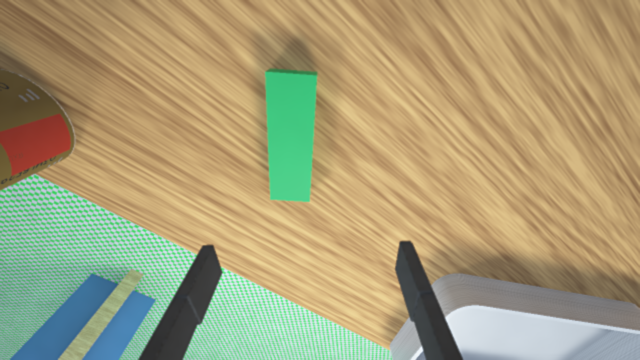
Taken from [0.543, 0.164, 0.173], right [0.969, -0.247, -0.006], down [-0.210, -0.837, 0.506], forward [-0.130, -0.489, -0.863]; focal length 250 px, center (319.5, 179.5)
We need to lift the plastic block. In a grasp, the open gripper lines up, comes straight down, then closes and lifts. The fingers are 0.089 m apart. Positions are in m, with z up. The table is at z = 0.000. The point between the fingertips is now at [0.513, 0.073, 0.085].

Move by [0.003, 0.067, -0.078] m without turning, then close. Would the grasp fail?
No

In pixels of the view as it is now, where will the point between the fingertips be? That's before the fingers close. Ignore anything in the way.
[289, 89]

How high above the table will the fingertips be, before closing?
0.007 m
